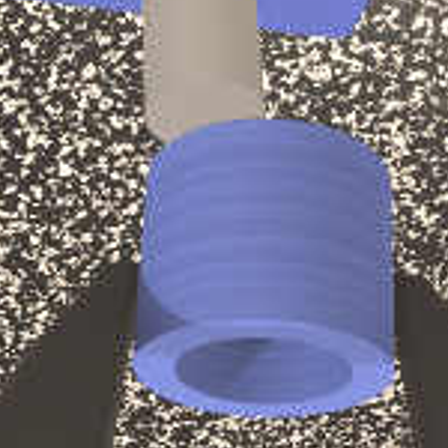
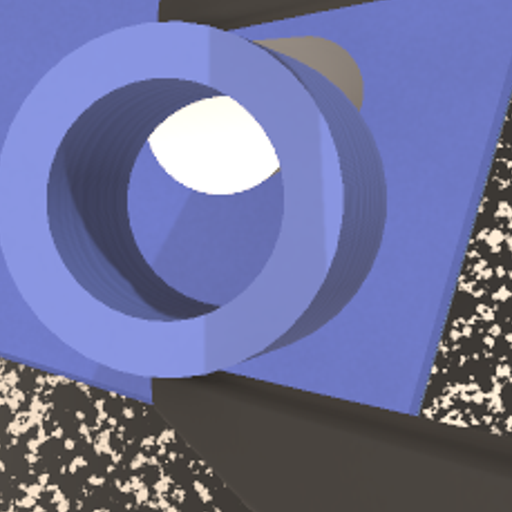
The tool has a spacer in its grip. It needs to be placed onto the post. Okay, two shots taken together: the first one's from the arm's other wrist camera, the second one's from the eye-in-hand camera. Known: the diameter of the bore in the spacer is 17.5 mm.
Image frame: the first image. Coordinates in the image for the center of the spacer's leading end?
(269,182)
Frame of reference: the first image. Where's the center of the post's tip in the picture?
(205,115)
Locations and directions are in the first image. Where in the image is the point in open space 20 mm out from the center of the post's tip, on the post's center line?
(215,274)
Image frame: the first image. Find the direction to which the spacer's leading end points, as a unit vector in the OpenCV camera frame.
[0.01, -0.88, 0.48]
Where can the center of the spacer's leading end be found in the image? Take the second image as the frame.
(229,200)
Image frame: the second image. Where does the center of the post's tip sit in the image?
(219,119)
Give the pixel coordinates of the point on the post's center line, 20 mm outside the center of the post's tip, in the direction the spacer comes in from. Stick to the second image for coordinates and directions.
(174,133)
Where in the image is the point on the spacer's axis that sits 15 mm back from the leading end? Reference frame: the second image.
(184,200)
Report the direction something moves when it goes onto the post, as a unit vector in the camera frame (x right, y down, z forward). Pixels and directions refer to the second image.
[0.34, -0.11, 0.93]
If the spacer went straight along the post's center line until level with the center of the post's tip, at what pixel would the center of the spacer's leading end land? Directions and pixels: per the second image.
(250,188)
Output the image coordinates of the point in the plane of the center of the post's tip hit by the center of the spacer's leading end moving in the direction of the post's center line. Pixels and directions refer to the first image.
(262,98)
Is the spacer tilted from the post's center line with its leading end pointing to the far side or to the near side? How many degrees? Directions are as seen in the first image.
near side, 2.9 deg
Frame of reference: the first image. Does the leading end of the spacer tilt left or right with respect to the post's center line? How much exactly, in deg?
right, 6.1 deg
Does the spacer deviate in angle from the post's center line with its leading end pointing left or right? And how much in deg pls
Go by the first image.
right, 6.1 deg
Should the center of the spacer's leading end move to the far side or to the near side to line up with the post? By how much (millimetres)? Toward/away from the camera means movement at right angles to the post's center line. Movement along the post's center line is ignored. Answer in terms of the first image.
far side, 2.3 mm
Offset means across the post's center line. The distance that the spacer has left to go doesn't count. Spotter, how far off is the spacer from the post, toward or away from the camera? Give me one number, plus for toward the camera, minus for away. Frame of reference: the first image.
+2.3 mm
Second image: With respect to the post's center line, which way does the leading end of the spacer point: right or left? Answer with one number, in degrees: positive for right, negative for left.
3.3
